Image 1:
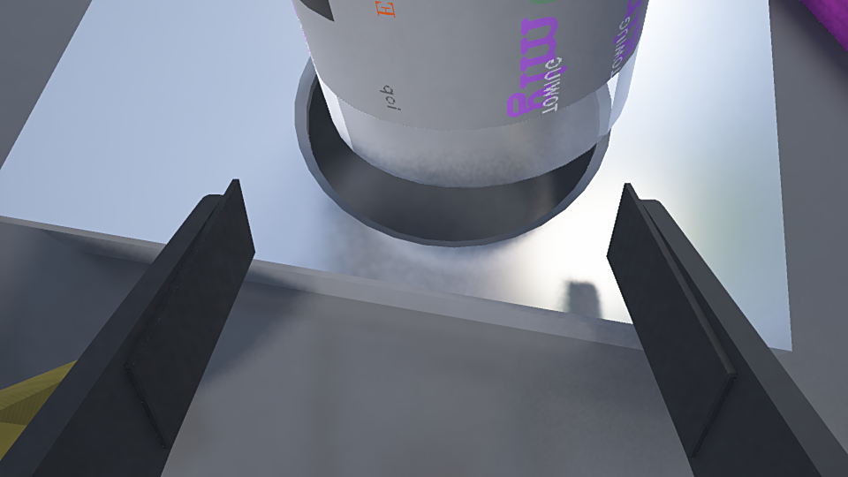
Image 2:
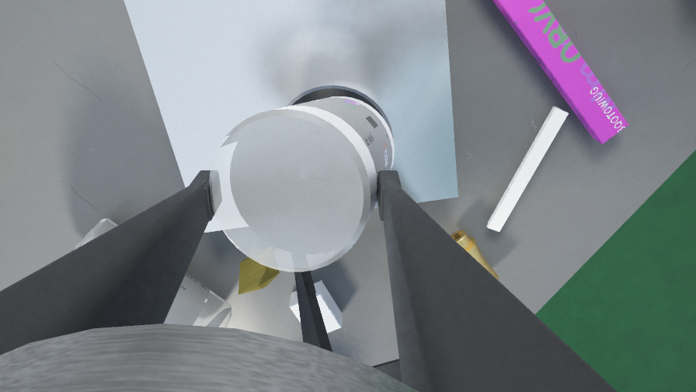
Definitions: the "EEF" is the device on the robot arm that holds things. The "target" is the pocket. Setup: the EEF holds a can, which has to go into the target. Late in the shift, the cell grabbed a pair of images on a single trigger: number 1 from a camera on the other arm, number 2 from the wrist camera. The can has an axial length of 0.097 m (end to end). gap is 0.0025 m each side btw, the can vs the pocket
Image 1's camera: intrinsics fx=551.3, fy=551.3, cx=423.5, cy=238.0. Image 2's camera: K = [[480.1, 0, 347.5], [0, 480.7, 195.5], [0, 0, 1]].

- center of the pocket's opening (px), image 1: [452, 100]
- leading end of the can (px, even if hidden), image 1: [474, 84]
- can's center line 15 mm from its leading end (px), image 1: [470, 13]
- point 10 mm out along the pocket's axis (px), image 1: [453, 68]
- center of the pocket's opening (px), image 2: [333, 146]
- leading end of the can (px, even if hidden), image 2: [341, 150]
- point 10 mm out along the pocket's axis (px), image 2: [332, 152]
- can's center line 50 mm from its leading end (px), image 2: [319, 168]
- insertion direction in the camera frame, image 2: [0.00, -0.42, 0.91]
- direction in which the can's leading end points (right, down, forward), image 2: [0.18, -0.24, 0.95]
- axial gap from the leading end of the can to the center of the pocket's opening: 7.2 mm
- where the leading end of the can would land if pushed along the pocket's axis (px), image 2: [341, 146]
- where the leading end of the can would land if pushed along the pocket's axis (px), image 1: [472, 106]
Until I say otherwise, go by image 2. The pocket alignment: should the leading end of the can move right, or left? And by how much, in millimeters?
left, 4.4 mm
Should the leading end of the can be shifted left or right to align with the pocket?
left
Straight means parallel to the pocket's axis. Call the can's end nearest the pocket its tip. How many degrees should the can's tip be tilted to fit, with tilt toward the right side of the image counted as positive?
-11°
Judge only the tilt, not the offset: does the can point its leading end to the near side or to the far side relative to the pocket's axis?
far side
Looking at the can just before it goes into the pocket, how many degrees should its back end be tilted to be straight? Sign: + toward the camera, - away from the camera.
-10°
